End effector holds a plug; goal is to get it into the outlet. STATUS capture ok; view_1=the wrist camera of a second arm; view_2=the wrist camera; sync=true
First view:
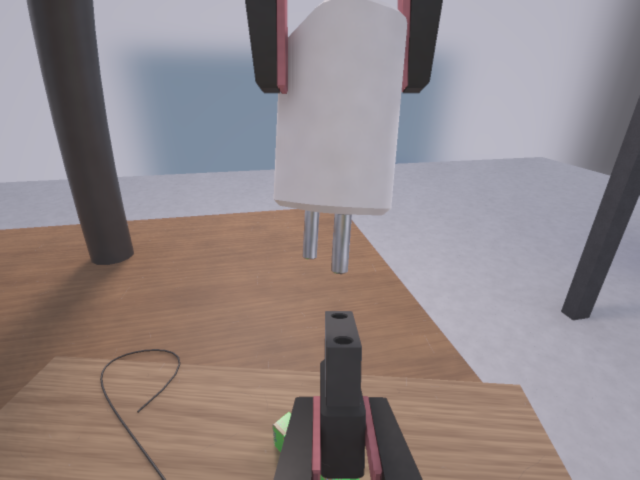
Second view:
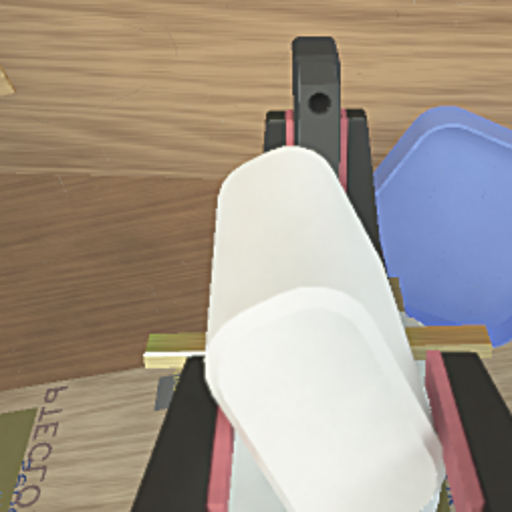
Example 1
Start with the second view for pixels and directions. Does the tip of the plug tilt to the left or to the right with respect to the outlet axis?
Left
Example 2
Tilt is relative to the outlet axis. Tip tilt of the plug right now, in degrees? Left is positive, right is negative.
+3°
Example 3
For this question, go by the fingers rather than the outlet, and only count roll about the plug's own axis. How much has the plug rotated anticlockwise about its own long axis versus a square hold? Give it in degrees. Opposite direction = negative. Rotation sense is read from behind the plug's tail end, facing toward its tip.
27
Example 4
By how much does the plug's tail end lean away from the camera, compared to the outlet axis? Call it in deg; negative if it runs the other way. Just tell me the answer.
0
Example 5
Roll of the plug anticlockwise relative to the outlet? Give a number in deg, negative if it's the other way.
25
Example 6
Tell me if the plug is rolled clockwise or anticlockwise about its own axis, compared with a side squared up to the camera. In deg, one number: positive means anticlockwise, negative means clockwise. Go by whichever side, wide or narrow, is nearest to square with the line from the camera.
19
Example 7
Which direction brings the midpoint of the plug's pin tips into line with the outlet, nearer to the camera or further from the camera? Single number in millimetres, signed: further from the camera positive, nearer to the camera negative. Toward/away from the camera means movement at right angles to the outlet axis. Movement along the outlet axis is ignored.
-4
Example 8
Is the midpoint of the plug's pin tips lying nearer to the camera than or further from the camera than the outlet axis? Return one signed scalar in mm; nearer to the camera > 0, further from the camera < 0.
-4
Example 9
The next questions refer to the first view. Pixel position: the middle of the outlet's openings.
(341, 326)
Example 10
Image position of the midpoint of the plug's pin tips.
(323, 265)
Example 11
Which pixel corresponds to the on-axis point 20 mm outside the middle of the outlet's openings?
(342, 261)
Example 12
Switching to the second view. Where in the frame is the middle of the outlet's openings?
(320, 141)
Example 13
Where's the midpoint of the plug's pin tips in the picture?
(297, 200)
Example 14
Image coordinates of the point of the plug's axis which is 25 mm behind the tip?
(307, 267)
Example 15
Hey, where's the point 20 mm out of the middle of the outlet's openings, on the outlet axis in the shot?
(324, 180)
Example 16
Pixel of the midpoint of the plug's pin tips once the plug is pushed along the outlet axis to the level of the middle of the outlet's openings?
(296, 159)
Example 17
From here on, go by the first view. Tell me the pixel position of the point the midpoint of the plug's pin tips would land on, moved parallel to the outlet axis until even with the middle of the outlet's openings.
(322, 332)
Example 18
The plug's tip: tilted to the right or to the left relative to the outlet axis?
Left
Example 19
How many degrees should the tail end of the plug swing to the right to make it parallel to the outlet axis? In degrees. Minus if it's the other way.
-3
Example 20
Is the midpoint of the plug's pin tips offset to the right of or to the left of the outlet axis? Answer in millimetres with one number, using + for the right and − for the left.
-5
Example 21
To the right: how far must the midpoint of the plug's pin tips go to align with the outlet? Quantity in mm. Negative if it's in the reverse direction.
5
